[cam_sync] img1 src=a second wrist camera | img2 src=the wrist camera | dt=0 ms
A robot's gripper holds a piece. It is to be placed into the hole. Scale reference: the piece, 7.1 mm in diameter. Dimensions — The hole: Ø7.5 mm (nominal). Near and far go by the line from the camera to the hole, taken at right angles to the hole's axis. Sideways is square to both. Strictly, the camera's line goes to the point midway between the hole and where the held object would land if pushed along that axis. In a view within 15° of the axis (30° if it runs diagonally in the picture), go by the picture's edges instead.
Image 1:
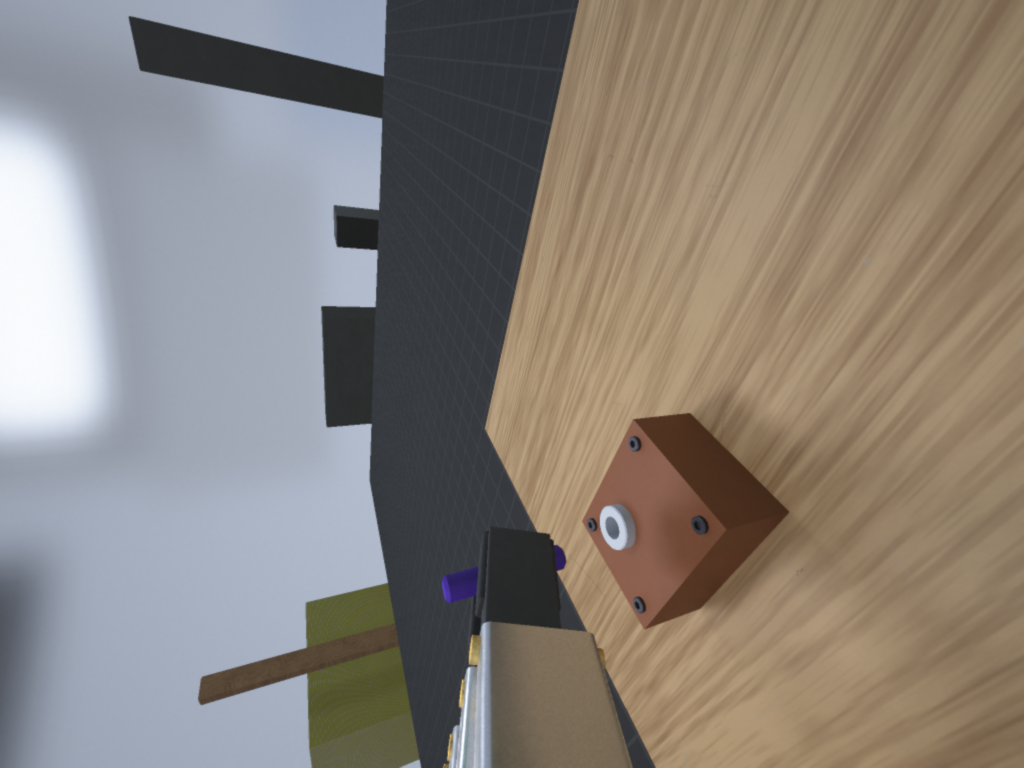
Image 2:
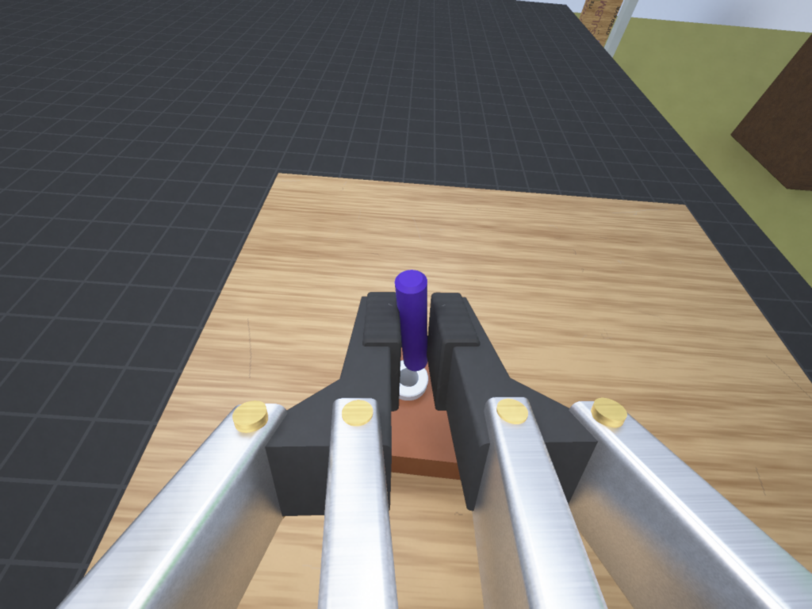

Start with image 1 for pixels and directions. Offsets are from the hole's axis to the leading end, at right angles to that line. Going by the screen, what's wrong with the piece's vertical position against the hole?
It's low
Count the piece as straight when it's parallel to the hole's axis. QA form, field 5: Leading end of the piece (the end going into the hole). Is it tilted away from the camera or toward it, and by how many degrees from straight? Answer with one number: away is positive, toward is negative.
-6°
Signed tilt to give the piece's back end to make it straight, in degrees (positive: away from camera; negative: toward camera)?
-6°
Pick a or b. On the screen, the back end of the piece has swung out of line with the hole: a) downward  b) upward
a
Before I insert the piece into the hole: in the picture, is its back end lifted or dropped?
Dropped
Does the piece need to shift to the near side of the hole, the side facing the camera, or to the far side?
far
